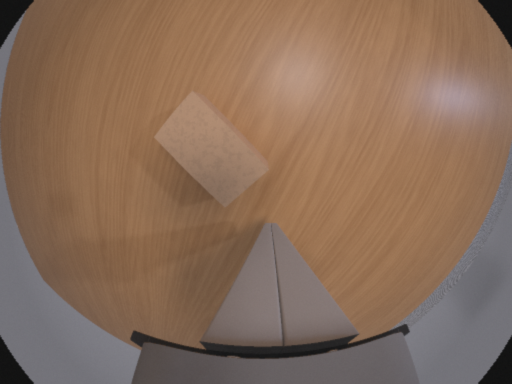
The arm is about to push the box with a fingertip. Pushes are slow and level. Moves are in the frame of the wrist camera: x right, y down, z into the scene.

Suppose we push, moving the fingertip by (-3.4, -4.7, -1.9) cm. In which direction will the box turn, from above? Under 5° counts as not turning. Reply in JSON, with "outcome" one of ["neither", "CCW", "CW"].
{"outcome": "neither"}

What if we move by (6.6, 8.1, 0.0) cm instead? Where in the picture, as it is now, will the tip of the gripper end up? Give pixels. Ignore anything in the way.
(335, 306)

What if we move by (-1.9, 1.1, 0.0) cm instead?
(245, 242)
